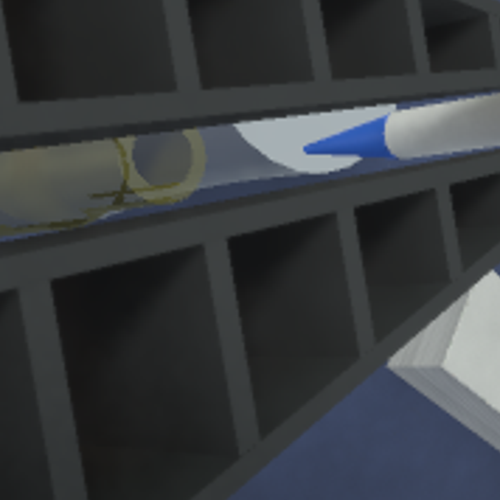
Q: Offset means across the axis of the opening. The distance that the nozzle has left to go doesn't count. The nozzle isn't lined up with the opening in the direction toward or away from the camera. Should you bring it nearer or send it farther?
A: Nearer
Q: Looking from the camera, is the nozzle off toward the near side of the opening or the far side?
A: Far side
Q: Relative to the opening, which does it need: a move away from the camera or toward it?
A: toward
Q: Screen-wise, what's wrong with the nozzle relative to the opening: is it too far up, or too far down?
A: It's too far down on the screen.
